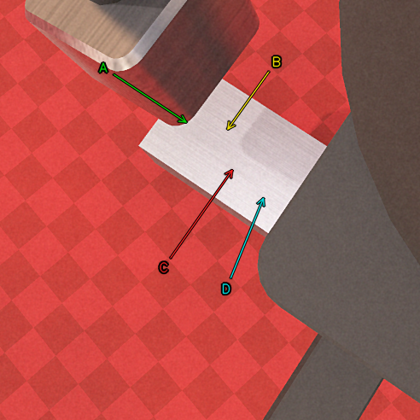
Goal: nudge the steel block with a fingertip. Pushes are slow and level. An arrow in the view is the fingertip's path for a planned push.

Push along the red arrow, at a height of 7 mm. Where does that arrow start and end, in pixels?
From [170, 257] to [232, 170]

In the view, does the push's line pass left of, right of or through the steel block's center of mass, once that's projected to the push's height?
Through it

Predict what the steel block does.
It slides along with almost no turn.
